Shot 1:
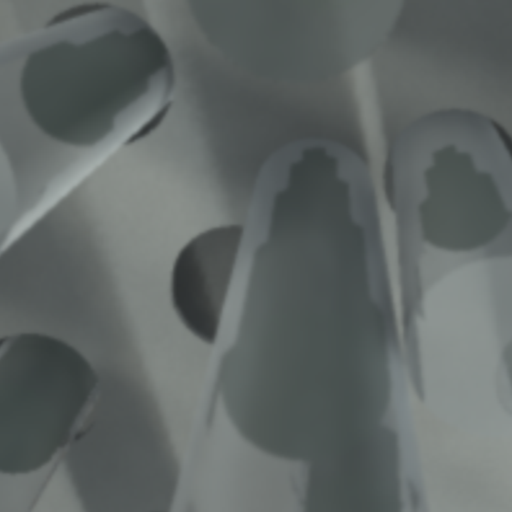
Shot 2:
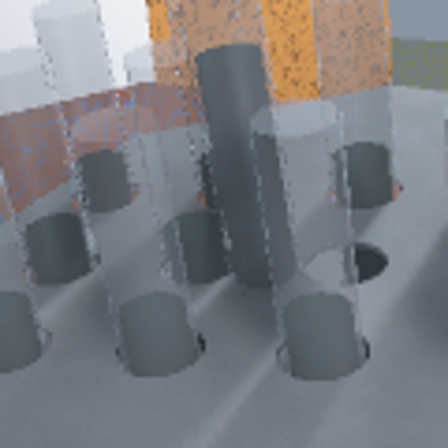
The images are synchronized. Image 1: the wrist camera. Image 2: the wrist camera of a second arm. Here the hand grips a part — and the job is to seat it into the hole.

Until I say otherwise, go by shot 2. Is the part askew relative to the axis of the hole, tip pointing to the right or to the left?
Right
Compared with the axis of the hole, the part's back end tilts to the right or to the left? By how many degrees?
Left, 2°
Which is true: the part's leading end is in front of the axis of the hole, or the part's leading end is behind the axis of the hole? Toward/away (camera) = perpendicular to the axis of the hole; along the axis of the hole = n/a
In front
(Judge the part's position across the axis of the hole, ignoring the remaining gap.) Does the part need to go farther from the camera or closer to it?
Farther from the camera, by 3.8 mm.
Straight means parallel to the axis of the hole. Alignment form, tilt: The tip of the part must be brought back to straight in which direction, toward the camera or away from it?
The tip must be brought back 2° away from the camera.
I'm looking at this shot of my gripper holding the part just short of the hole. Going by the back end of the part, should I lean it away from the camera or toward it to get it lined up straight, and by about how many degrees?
Toward the camera, 2°
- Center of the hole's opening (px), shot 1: (236, 289)
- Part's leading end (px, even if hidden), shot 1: (314, 194)
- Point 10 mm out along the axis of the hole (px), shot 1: (227, 312)
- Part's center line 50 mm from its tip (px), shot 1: (309, 322)
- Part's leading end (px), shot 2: (267, 277)
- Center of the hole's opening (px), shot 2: (345, 263)
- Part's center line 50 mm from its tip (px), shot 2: (237, 110)
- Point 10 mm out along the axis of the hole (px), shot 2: (342, 232)
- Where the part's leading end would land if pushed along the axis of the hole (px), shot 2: (267, 279)
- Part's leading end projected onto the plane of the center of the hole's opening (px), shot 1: (315, 193)
